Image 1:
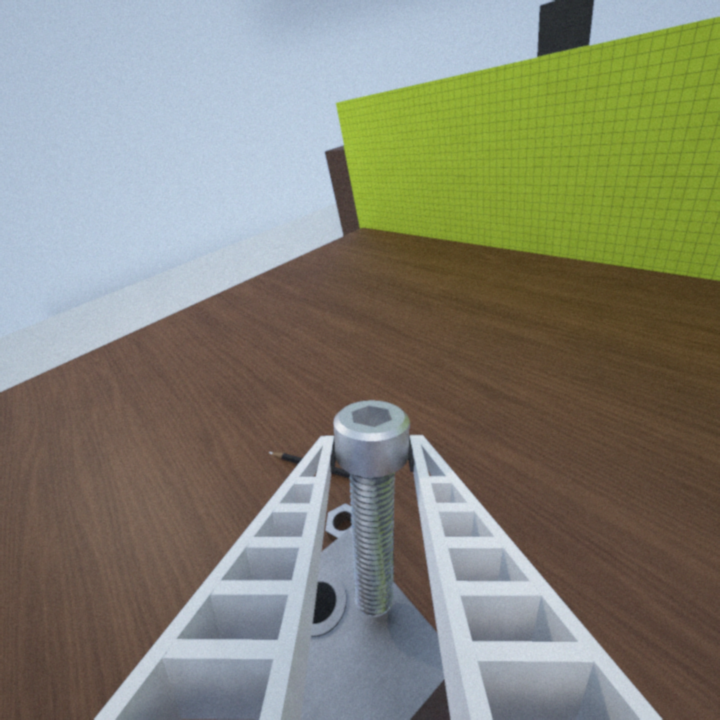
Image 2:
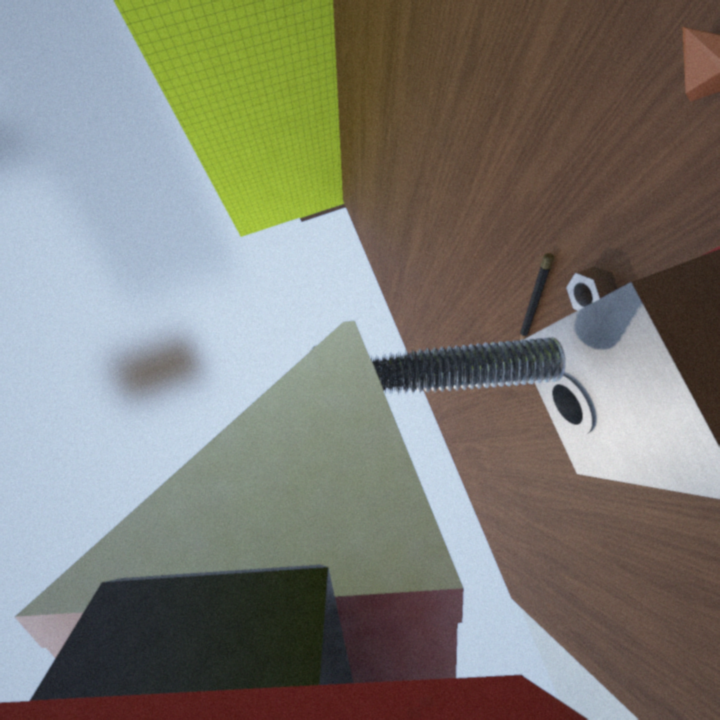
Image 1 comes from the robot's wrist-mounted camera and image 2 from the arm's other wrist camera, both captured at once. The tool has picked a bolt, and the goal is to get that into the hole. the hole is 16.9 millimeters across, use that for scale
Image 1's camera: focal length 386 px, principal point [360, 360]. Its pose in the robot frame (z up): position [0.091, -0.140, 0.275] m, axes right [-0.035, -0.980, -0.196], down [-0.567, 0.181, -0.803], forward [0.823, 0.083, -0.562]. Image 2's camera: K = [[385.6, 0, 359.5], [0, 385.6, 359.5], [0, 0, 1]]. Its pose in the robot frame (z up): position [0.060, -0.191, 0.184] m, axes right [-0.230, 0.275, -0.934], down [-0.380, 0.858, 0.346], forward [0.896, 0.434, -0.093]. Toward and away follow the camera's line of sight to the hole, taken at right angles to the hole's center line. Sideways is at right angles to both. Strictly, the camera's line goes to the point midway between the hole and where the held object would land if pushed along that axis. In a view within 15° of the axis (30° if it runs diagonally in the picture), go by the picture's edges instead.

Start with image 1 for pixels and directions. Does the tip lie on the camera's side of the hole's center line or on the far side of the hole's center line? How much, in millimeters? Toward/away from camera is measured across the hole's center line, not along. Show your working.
Image 1: tip at [373, 599], hole at [317, 601]
Image 2: tip at [555, 359], hole at [566, 404]
Let g be the gap along the axis, d the offset away from image 1's camera, and s the offset to the right in image 1
s ≈ 20.8 mm
In image 1 it looks -12.6 mm out along the axis: 0.47 g + 0.88 d - 0.1 s = -12.6
In image 2 it looks -3.8 mm out along the axis: 0.87 g + 0.47 d - 0.14 s = -3.8
Solving: g = 7.6 mm, d = -16.0 mm
So: Camera's side, 16.0 mm
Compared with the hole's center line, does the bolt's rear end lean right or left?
Right
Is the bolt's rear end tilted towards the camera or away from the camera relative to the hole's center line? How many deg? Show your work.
Tip at [373, 599]
50 mm back along its center line: [372, 500]
If it were straight, that would be at [347, 531]
The difference has a component of 16.4 px away from the camera
At about 2.53 px/mm, that's 16.4 / 2.53 = 6.5 mm
Its rear end leans asin(6.5 / 50) = 7° that way, so its tip points towards the camera
So: Away, 7°
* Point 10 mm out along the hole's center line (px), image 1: [311, 591]
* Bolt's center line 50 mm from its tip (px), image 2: [410, 371]
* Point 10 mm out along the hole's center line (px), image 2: [543, 413]
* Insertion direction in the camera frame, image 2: [0.93, -0.35, 0.09]
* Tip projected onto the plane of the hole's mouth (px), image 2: [574, 351]
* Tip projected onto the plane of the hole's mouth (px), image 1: [376, 607]
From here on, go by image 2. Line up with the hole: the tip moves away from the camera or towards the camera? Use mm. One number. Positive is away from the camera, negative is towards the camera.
20.5
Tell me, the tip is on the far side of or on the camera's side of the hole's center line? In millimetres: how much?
Camera's side, 20.5 mm
